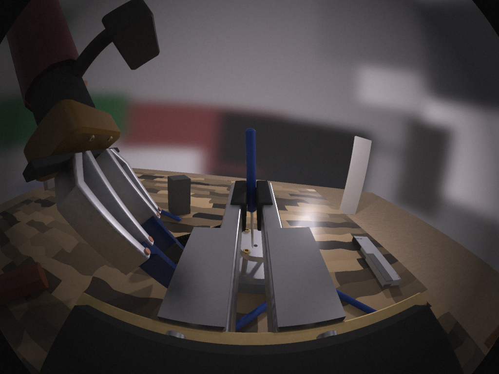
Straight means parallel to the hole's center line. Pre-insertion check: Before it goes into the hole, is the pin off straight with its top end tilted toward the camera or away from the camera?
Its top end is tilted 7° toward the camera.
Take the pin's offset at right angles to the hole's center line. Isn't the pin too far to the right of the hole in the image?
No
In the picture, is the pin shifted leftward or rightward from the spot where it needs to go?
It's shifted leftward.
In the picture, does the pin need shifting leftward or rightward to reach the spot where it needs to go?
It needs shifting rightward.
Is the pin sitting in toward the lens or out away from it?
in
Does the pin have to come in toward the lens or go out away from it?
out
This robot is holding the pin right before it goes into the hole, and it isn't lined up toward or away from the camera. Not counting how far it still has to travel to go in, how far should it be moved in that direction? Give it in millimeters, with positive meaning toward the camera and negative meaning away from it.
-8 mm
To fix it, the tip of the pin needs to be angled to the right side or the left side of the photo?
It needs to be angled to the left side.
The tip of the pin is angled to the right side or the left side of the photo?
It is angled to the right side.
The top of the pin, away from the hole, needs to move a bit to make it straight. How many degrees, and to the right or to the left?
7° to the right
